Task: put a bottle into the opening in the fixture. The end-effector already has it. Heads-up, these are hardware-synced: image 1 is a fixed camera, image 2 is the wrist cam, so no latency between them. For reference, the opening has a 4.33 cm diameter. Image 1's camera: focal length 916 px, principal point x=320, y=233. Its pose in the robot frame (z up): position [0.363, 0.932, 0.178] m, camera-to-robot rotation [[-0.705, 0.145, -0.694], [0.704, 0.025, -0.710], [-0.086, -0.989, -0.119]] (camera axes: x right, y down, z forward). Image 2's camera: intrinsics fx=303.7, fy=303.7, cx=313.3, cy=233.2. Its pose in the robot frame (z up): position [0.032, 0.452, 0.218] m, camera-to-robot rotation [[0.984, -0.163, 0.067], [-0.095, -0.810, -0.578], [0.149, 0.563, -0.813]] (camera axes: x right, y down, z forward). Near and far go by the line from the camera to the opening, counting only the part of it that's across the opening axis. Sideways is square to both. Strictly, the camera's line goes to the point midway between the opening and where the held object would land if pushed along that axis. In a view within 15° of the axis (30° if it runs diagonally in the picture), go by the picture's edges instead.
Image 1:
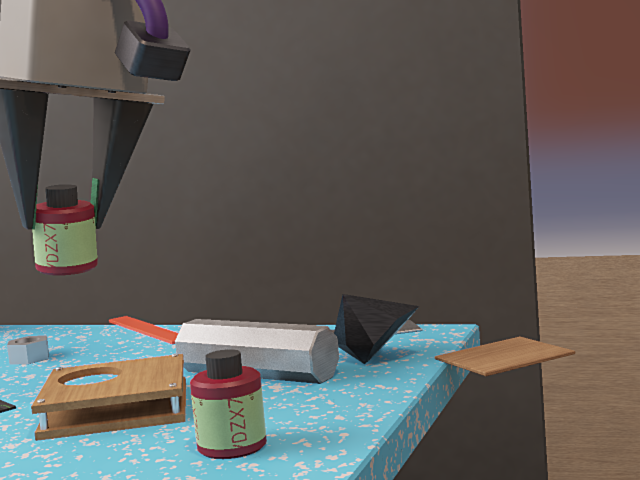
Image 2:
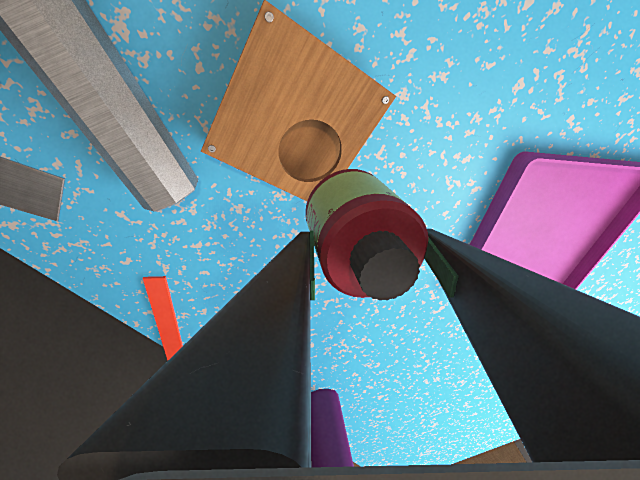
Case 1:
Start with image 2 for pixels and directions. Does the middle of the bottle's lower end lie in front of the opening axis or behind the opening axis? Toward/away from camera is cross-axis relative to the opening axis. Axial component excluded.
behind
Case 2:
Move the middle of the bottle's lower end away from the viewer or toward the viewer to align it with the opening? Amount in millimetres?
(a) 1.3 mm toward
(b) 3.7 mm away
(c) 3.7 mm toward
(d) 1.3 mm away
c
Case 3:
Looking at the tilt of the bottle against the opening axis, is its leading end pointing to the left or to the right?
left
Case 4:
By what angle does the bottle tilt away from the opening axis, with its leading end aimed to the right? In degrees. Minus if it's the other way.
-3
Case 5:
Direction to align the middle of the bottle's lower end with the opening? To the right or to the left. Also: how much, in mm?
5.6 mm left
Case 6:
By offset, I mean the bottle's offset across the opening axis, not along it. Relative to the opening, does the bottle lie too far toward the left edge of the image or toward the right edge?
It lies too far toward the right edge.
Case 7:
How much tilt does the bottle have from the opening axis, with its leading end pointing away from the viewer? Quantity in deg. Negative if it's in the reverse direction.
7
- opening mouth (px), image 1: x=90, y=375
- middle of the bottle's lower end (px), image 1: x=67, y=268
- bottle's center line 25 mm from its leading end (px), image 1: x=64, y=232
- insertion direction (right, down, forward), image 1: [0.09, 0.99, 0.12]
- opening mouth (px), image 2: x=310, y=152
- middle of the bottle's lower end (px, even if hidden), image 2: x=346, y=209
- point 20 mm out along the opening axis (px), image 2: x=314, y=163
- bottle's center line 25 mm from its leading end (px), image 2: x=361, y=232
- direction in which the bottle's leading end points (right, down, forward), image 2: [-0.16, -0.45, 0.88]
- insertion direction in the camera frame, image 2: [-0.15, -0.56, 0.81]
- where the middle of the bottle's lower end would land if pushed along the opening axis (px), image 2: x=320, y=153
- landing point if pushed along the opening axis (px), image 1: x=80, y=377
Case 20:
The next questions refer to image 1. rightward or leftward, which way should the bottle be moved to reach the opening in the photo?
rightward
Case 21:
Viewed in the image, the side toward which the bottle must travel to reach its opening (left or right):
Right
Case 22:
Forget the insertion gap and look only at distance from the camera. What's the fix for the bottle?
Move it away from the camera.
